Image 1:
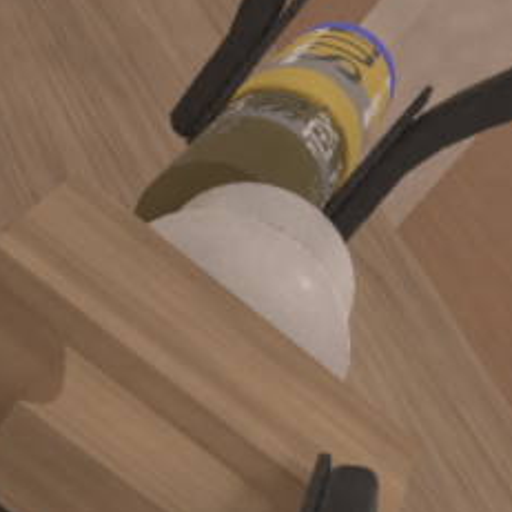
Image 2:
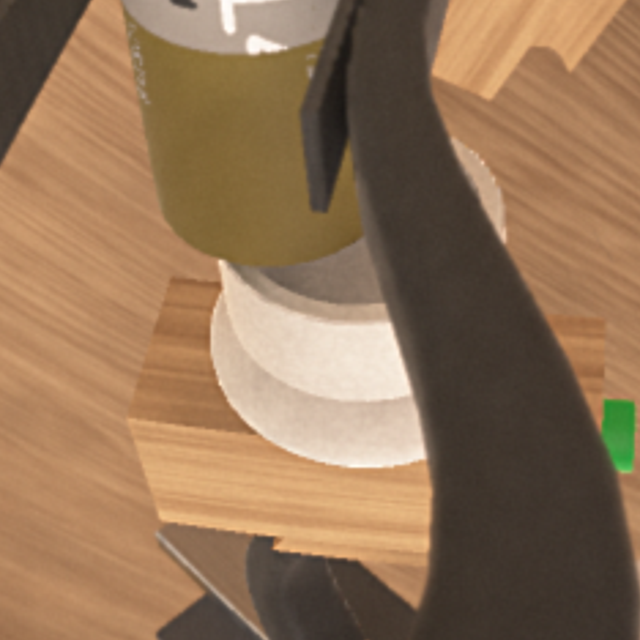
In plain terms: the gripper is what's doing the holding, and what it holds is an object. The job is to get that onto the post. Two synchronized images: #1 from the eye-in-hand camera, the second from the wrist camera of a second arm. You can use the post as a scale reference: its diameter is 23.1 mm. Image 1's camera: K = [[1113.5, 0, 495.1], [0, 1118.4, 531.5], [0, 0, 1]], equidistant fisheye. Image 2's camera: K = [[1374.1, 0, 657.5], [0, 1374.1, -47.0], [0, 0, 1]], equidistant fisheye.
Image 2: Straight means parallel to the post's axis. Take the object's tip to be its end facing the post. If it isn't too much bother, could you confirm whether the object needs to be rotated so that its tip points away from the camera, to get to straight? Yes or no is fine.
Yes
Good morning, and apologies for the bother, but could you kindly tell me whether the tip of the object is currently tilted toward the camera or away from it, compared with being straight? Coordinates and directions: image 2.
Toward
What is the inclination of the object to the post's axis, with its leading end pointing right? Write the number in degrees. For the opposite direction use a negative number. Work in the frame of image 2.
0
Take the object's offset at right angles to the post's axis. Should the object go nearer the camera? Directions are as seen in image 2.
No
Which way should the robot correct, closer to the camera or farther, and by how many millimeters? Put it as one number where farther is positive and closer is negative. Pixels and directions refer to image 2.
+2.9 mm
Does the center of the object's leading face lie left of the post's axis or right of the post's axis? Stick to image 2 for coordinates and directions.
right
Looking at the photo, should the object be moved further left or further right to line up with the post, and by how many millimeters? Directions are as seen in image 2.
Further left, 7.4 mm
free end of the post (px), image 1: (210,241)
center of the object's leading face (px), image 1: (254,278)
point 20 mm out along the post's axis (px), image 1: (166,300)
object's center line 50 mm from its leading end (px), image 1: (130,483)
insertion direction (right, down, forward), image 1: [0.04, -0.58, 0.82]
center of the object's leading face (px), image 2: (358,209)
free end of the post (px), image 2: (276,177)
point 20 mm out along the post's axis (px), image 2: (295,316)
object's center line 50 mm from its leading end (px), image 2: (383,492)
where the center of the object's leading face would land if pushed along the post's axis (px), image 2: (357,191)
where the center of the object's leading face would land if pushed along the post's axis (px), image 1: (258,272)
